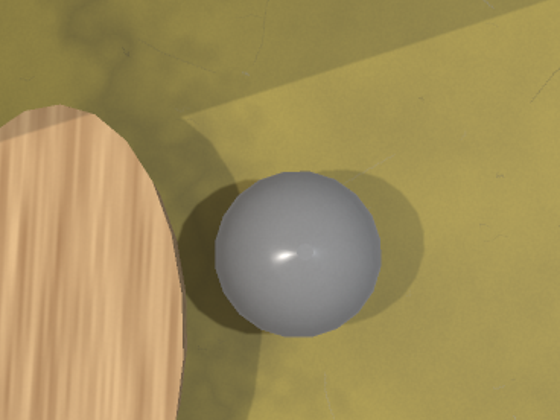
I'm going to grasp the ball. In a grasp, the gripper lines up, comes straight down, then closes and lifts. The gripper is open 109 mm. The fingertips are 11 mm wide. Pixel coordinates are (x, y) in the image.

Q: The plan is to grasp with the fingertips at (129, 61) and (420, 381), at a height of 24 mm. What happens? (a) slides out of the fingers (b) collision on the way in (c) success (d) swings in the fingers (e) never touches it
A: c
